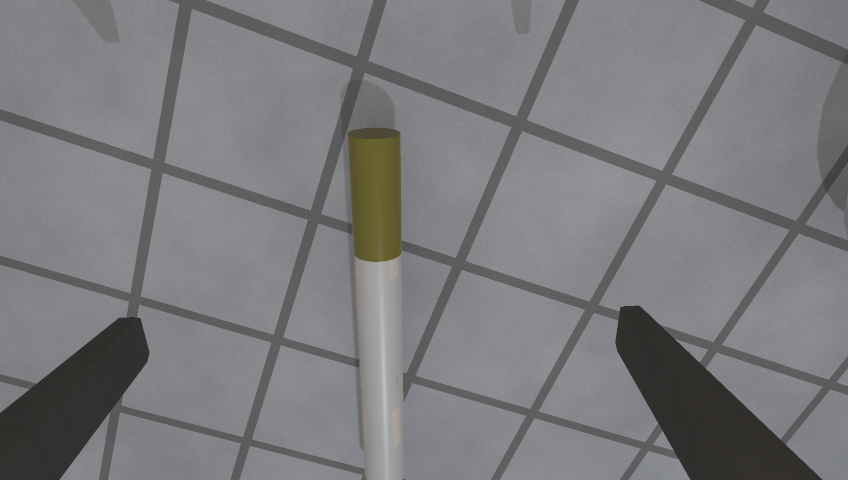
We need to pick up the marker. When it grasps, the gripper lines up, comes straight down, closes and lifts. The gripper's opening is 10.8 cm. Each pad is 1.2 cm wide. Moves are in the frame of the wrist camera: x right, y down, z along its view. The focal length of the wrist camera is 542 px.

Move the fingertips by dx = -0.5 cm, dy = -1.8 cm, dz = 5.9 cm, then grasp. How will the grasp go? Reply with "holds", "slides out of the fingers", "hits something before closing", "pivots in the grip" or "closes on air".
holds

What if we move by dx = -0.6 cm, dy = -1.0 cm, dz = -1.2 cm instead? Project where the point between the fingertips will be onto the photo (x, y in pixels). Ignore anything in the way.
(347, 290)

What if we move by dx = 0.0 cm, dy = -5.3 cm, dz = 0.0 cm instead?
(381, 100)

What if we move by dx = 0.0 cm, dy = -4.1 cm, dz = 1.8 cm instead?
(387, 163)

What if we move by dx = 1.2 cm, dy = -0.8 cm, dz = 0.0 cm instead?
(436, 295)

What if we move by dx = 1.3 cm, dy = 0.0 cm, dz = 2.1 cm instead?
(434, 317)

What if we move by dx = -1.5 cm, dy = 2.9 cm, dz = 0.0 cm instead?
(313, 458)

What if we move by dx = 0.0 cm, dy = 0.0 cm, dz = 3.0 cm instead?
(389, 313)
